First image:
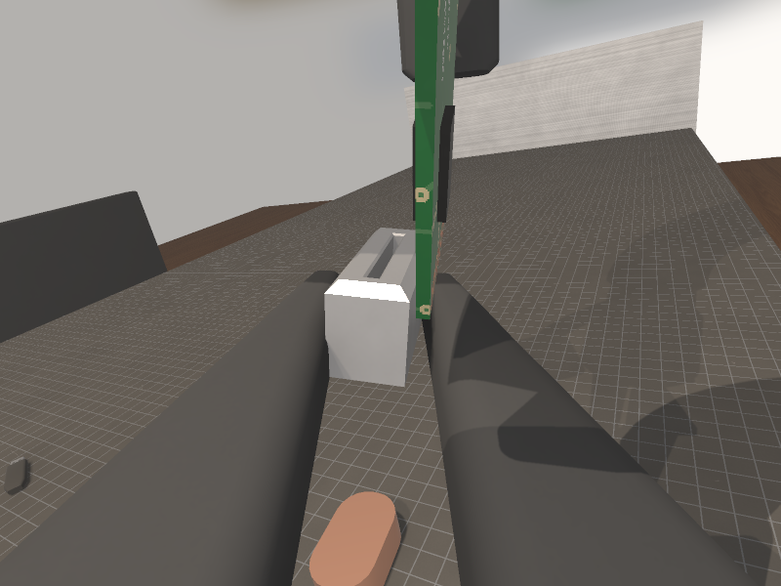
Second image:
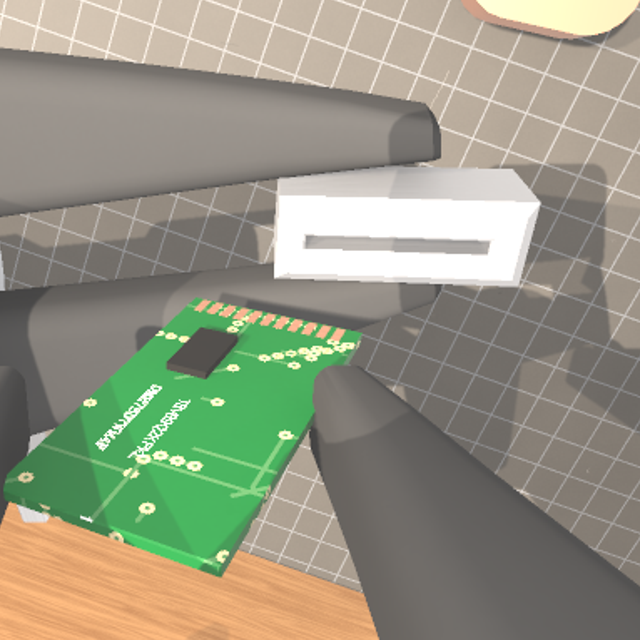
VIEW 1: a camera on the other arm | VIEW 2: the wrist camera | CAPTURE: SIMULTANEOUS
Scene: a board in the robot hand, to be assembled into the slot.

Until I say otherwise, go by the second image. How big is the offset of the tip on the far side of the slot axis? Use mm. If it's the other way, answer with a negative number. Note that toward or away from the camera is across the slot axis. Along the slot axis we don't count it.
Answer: 5

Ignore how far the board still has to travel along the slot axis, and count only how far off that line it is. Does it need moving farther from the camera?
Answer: No.

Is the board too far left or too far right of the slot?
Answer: left

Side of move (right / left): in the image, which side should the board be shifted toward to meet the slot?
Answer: Right

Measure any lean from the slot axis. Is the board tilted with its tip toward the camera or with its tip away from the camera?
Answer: It's tilted 6.4° with its tip away from the camera.

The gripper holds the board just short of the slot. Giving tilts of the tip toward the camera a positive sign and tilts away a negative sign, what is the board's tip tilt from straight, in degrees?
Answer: -6.4°

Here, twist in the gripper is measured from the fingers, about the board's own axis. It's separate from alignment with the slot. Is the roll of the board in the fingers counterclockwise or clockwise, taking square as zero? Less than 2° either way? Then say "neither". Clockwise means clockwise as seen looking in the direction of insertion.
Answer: neither
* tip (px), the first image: (434,254)
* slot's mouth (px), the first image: (387,252)
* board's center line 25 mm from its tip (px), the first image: (440,50)
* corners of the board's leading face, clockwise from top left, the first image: (437,204), (447,205), (429,320), (415,319)
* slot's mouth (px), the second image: (396,246)
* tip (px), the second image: (275,318)
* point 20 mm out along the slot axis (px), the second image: (420,313)
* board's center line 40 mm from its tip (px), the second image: (141,480)
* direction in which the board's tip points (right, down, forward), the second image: [0.45, -0.49, 0.75]
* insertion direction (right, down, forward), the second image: [0.10, -0.55, 0.83]
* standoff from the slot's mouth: 6 mm
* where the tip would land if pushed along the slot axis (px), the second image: (275,300)
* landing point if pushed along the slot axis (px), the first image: (430,292)
